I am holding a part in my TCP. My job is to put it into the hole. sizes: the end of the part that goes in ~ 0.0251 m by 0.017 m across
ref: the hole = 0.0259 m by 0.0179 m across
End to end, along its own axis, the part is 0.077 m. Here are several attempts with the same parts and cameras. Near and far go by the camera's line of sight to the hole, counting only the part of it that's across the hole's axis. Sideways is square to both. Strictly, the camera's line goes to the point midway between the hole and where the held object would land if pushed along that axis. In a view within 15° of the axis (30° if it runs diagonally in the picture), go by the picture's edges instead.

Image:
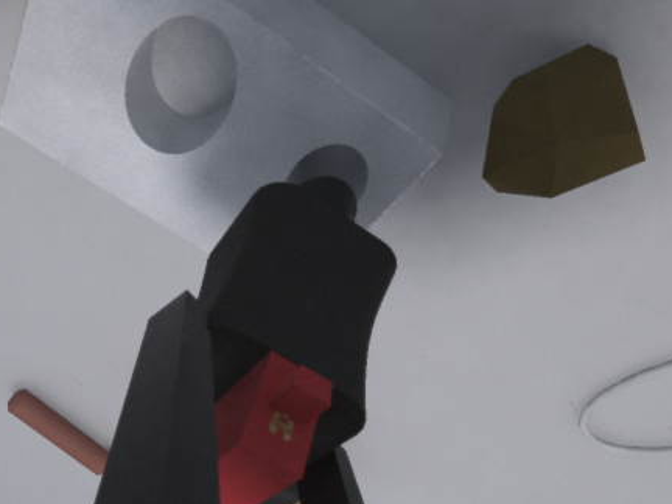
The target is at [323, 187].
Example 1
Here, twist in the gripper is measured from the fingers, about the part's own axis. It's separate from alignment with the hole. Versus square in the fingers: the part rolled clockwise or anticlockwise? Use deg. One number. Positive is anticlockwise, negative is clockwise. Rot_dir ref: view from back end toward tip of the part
+20
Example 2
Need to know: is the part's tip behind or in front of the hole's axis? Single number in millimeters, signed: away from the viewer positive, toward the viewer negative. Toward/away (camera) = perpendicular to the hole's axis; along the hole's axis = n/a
0.0
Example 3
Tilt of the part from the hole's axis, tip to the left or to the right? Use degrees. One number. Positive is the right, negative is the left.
0
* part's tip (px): [314, 215]

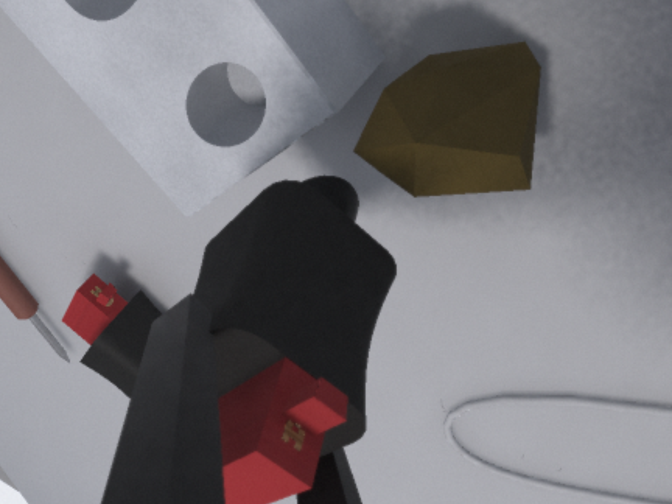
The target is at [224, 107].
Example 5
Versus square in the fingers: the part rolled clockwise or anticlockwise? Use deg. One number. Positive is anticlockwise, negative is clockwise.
+12
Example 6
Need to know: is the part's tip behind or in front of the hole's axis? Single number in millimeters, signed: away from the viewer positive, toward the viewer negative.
+0.4
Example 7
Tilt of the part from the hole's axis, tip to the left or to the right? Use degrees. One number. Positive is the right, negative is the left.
-11
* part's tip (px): [313, 213]

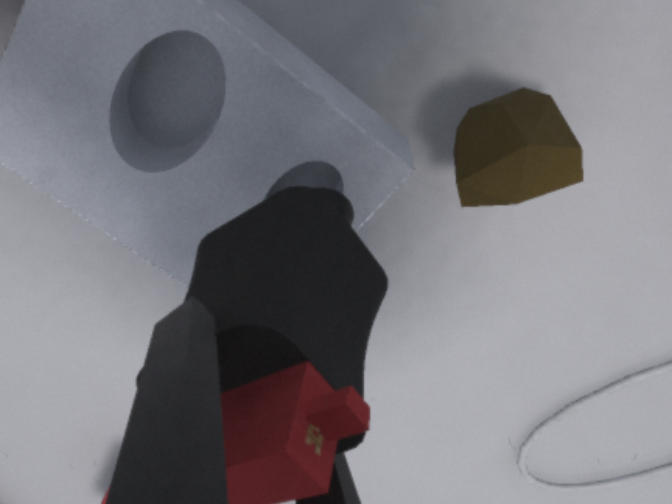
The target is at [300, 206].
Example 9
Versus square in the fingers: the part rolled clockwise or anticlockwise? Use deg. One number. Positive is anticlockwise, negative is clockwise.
0
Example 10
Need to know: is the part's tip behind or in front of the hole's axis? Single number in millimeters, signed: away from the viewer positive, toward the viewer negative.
-2.2
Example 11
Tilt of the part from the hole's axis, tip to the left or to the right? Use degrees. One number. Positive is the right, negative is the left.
+6
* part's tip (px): [305, 222]

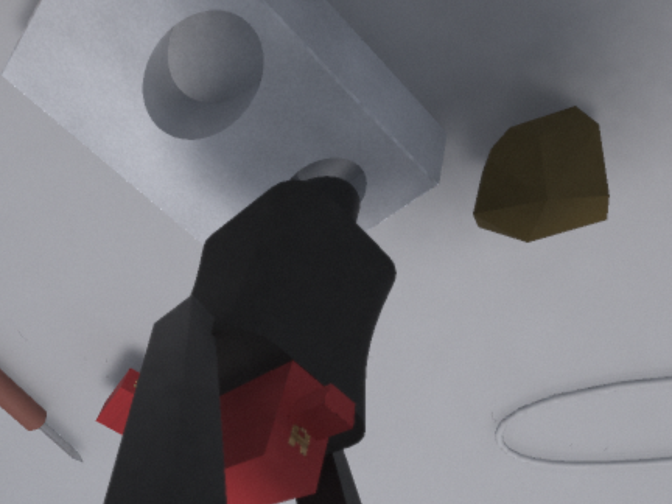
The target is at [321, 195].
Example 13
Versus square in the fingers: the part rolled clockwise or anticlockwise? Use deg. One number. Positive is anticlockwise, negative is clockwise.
+8
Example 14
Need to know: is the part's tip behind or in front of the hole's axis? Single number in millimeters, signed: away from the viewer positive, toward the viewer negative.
-7.1
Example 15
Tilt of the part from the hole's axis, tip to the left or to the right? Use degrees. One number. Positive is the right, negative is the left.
0
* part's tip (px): [313, 212]

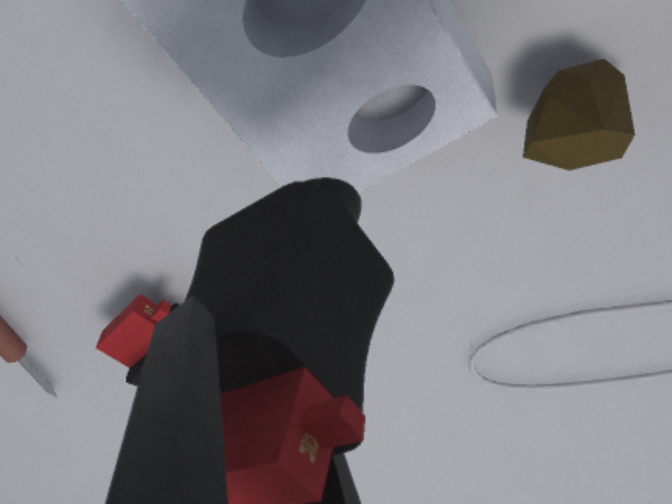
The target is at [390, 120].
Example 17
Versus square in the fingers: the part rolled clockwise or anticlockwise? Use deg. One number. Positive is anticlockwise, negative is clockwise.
0
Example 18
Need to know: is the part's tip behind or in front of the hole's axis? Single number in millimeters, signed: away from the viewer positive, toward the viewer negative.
-7.3
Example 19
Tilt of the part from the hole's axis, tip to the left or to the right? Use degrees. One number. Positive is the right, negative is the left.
+6
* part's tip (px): [312, 212]
